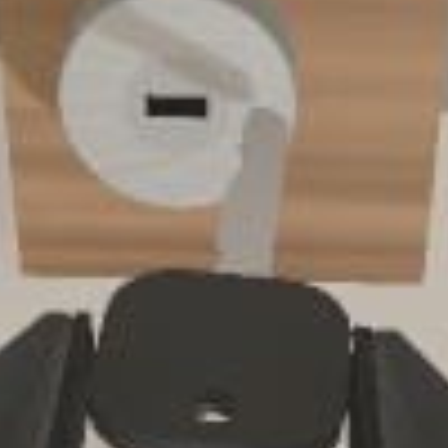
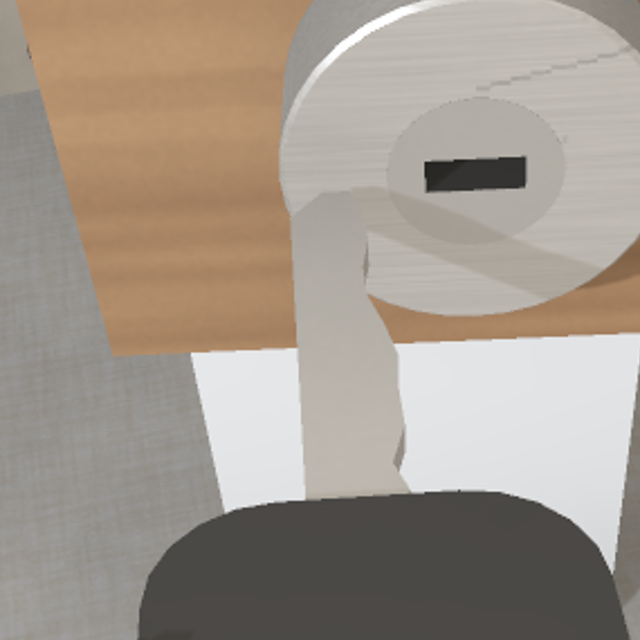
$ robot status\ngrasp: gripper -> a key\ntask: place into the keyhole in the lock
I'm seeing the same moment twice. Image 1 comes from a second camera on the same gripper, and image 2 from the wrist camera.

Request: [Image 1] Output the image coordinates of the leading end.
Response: (261, 114)

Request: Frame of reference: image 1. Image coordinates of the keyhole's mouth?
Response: (177, 106)

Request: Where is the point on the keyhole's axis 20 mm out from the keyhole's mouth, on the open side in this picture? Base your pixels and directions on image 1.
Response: (166, 192)

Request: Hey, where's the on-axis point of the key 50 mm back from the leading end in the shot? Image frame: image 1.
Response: (213, 423)

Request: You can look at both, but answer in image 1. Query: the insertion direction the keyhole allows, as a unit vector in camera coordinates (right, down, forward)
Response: [0.00, -0.60, 0.80]

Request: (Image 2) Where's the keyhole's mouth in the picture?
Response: (475, 174)

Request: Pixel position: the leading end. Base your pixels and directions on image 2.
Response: (336, 205)

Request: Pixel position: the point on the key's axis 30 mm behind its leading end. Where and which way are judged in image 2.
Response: (367, 505)

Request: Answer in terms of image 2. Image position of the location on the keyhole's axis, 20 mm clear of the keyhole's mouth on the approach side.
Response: (493, 377)

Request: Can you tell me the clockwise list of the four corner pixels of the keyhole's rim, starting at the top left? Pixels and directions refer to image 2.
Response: (424, 161), (526, 155), (525, 187), (425, 192)

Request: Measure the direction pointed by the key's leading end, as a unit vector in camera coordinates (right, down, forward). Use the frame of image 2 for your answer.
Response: [-0.07, -0.67, 0.74]

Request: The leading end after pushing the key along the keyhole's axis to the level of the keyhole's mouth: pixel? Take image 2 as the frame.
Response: (336, 184)

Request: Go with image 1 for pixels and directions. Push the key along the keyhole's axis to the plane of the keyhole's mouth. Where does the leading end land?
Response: (261, 105)

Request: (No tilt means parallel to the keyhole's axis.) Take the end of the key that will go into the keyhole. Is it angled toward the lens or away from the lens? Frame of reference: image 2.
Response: Away from the lens

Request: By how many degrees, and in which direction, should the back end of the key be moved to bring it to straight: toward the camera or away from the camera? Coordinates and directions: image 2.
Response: 6°, away from the camera

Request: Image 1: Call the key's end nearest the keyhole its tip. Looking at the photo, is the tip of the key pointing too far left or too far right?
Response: It's pointing too far right.

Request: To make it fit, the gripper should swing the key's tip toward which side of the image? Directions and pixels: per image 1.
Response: Left
